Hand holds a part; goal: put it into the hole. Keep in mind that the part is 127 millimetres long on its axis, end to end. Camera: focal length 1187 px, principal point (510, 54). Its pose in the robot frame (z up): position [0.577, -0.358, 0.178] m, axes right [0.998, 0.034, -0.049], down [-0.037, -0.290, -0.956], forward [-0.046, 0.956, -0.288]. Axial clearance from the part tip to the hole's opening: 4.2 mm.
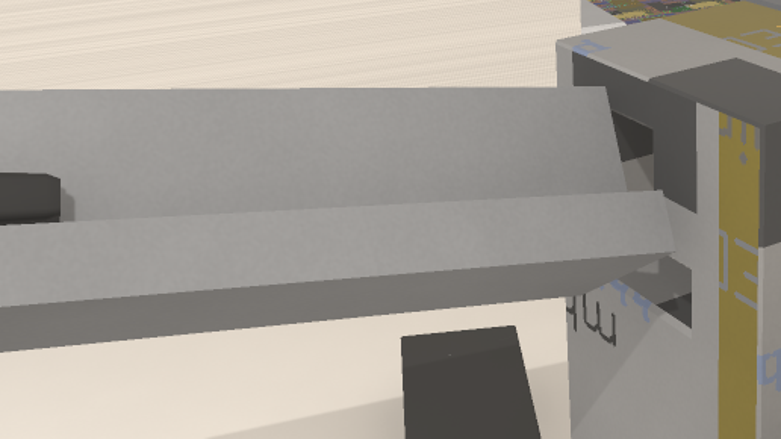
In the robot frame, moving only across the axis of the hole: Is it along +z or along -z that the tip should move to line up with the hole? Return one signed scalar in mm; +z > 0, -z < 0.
-5.5
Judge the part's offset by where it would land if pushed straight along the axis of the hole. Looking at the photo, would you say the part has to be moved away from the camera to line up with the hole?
Yes
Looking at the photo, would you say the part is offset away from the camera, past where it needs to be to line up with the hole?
No
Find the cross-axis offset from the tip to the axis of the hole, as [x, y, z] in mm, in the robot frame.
[0.3, -0.4, -5.5]
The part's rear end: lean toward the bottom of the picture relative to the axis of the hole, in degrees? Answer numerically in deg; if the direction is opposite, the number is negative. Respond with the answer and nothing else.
-11
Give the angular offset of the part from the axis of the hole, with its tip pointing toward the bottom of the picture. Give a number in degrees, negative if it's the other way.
11
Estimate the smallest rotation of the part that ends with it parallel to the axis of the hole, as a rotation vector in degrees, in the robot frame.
[5, -9, 4]
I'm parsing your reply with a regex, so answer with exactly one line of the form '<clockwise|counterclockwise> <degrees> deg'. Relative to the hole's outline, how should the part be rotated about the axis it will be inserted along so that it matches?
clockwise 36 deg
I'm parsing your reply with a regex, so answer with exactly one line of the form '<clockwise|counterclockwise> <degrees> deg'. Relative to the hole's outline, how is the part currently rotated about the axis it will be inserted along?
counterclockwise 36 deg
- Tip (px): (606, 184)
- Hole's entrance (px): (629, 209)
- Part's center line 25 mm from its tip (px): (475, 190)
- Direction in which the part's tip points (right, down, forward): [0.89, 0.01, 0.45]
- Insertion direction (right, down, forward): [0.87, -0.18, 0.46]
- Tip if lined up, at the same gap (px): (609, 214)
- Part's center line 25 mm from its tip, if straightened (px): (478, 220)
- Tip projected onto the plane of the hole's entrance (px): (626, 178)
